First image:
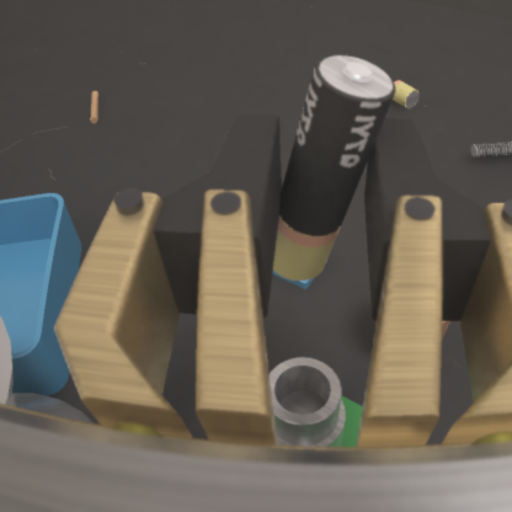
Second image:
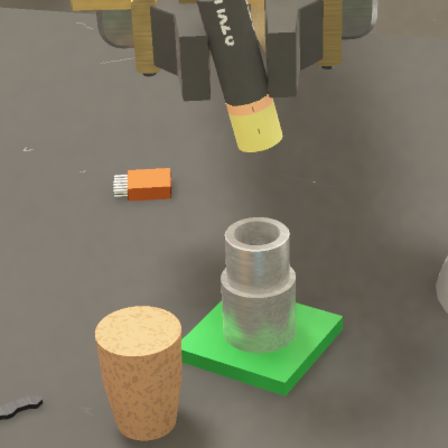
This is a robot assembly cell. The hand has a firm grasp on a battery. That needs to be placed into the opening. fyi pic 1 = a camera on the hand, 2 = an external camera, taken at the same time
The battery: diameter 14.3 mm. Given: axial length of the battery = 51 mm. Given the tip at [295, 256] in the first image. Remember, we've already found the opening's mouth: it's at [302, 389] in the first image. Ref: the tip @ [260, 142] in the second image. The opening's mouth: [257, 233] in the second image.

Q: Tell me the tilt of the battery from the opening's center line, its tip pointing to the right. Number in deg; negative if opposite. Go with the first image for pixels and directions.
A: -13
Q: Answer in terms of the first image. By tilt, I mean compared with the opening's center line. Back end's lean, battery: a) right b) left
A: a
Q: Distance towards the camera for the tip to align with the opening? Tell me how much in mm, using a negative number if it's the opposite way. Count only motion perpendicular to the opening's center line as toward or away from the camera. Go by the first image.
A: 14
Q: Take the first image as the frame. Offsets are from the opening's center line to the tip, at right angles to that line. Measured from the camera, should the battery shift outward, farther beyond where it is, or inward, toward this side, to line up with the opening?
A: Inward
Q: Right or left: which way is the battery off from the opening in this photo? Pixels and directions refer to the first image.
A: It's off to the left.
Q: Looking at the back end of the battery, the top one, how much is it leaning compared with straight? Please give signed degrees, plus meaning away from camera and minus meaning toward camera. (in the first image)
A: -4°
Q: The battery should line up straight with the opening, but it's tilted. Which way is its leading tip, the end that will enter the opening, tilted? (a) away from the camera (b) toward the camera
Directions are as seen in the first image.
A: a
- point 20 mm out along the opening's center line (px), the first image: [301, 354]
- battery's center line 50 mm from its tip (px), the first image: [356, 75]
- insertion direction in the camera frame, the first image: [-0.04, 0.77, 0.64]
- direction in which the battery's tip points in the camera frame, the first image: [-0.26, 0.71, 0.65]
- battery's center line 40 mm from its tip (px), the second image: [227, 22]
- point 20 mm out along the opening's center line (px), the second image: [255, 181]
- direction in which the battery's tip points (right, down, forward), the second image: [0.27, 0.81, 0.52]
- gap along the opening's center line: 41 mm
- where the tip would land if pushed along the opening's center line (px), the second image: [263, 254]
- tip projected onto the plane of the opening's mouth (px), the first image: [298, 348]
